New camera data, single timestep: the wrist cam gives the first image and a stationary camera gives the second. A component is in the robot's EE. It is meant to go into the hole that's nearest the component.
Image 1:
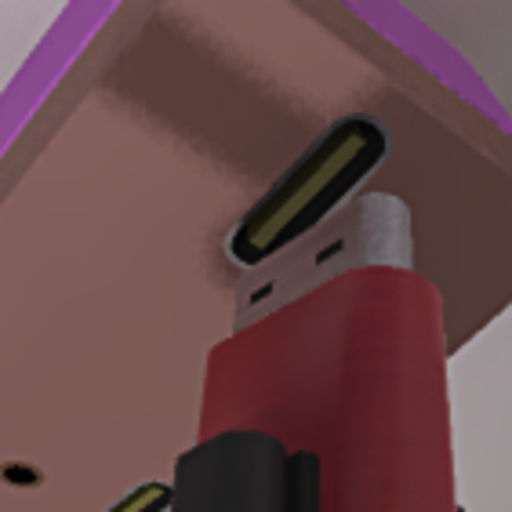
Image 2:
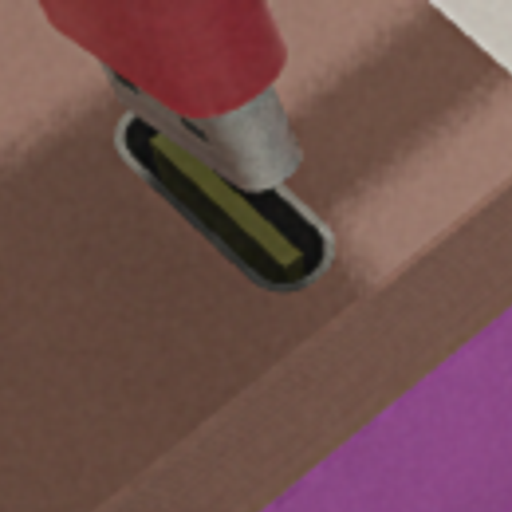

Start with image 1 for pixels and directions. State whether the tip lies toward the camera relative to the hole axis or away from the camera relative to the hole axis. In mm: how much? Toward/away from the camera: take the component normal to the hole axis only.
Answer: toward, 0.1 mm
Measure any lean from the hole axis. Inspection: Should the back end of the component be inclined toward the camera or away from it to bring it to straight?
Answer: The back end should be inclined 11° toward the camera.
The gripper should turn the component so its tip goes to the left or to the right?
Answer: So the tip goes to the left.
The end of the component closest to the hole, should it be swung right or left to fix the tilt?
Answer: It should be swung left.
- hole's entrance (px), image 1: x=306, y=197
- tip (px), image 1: x=319, y=249
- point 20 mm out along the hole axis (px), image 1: x=333, y=294
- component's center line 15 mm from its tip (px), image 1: x=316, y=353
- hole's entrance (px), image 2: x=224, y=192
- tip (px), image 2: x=208, y=124
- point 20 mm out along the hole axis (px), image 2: x=194, y=74
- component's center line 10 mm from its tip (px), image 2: x=173, y=49
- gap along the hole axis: 11.5 mm
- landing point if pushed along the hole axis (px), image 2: x=224, y=190
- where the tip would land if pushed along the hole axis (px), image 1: x=305, y=197
